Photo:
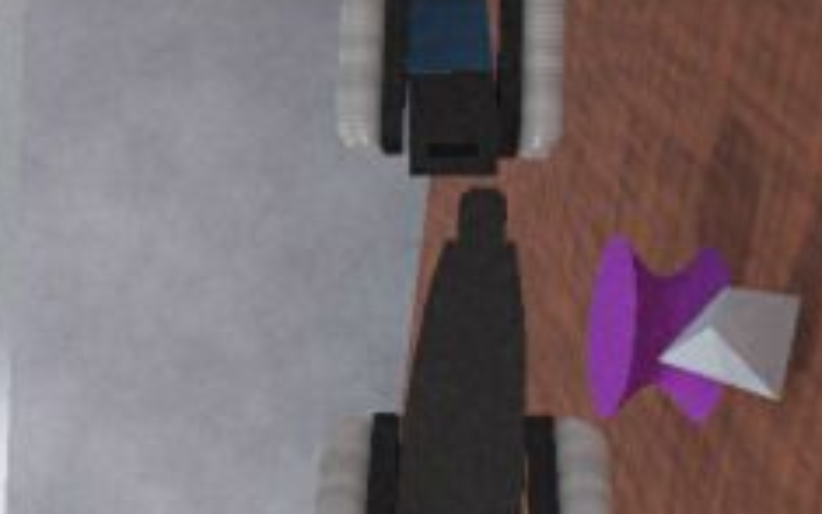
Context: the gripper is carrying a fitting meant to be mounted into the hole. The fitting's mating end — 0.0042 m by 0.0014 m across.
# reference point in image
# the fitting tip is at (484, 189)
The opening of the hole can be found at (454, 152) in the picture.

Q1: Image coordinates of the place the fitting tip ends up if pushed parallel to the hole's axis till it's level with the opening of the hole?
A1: (483, 177)
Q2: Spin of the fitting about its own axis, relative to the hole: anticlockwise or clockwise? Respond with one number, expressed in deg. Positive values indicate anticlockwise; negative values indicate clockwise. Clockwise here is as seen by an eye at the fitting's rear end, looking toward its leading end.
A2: 0
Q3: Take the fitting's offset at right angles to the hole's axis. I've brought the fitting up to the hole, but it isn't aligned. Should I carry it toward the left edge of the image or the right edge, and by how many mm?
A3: The left edge, 2.5 mm
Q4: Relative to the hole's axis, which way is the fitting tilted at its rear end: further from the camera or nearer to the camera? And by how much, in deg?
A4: further, 3 degrees
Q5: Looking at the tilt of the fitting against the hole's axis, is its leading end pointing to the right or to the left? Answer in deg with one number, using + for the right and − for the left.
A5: +6
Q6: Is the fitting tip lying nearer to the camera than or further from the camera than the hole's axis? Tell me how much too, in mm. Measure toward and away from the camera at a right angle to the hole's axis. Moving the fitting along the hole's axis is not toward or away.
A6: further, 3.0 mm
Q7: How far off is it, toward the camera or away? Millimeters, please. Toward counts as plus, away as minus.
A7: -3.0 mm
